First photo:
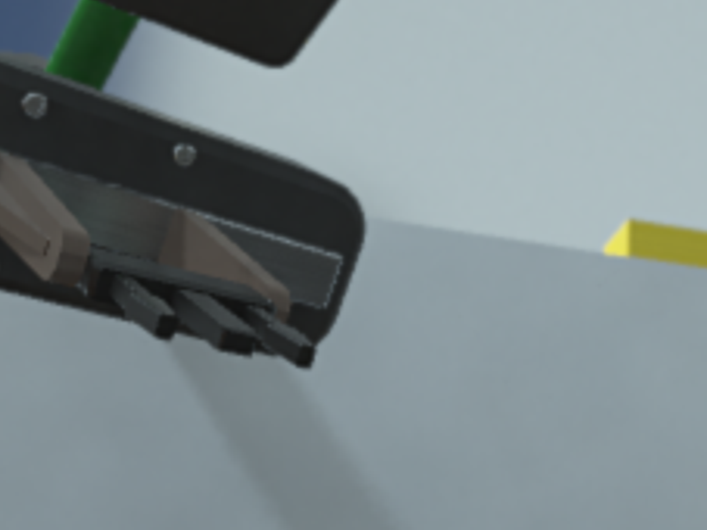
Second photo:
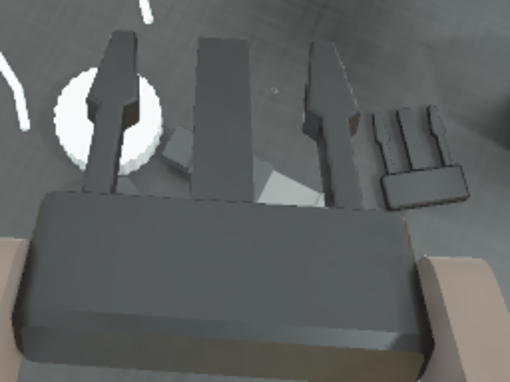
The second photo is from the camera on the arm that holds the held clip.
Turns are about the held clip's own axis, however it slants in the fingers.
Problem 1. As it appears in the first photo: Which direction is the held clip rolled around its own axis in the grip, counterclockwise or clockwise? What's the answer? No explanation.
counterclockwise
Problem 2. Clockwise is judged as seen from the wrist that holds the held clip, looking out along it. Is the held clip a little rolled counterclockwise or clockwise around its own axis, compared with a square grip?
clockwise
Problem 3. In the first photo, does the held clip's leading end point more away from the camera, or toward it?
toward
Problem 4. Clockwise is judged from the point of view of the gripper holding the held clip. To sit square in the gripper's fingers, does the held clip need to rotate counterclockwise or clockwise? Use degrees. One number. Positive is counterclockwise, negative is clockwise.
2
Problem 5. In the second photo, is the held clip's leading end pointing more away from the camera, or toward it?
away
